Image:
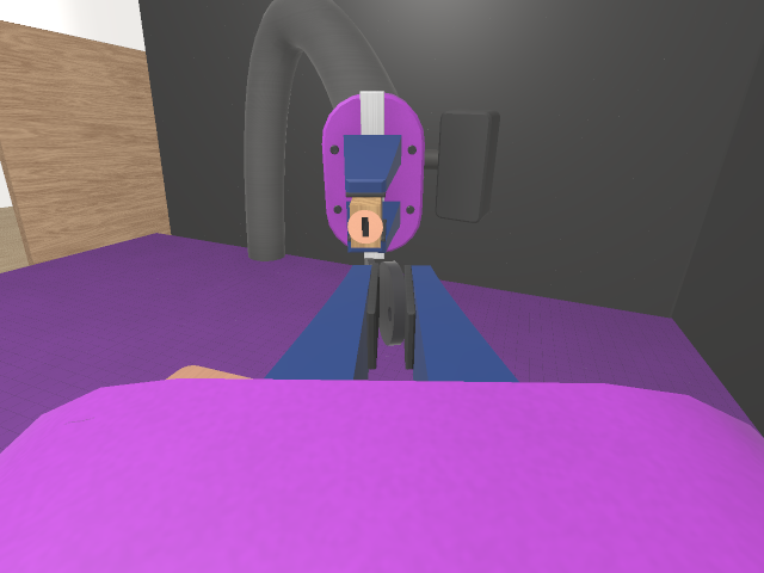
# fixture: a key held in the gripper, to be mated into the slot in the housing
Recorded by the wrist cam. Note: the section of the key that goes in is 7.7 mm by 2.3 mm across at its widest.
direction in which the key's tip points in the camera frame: [-0.21, -0.37, 0.90]
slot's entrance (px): (365, 227)
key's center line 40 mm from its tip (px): (394, 311)
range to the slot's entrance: 15.6 cm
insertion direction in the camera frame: [0.02, -0.44, 0.90]

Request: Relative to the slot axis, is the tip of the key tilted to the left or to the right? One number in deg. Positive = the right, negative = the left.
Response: -13

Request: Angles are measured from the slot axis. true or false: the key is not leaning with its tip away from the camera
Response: false

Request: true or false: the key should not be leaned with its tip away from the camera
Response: true
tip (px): (367, 260)

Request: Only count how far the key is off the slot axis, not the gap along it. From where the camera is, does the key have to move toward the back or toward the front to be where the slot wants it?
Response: front

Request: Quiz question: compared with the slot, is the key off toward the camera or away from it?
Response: Away from it
